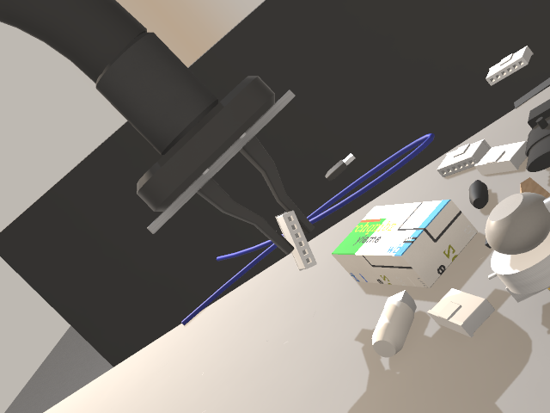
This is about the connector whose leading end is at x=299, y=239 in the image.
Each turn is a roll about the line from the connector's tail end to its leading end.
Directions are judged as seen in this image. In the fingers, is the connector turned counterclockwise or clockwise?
clockwise

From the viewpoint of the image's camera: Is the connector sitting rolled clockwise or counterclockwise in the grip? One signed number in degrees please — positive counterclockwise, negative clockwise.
-21

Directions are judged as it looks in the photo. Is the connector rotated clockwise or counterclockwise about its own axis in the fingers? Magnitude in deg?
clockwise, 21 deg

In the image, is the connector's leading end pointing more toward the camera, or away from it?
toward
